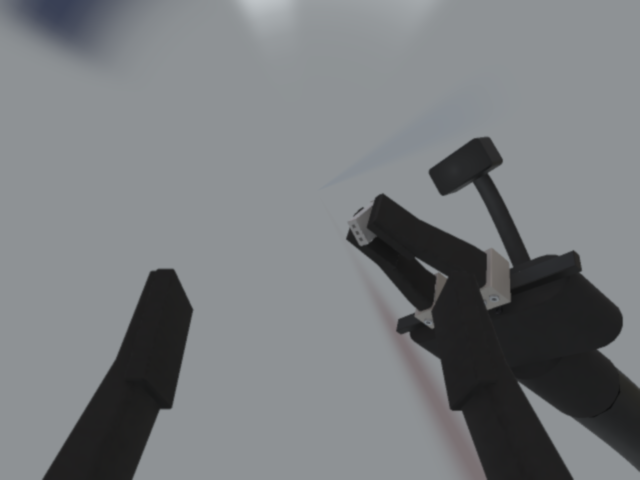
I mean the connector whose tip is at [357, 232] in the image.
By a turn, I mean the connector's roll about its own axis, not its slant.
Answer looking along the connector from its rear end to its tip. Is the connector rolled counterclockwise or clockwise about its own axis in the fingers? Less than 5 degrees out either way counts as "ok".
Counterclockwise
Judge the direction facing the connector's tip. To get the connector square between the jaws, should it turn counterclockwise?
Yes
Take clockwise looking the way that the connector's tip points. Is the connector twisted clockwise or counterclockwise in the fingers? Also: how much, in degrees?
Counterclockwise, 12 degrees
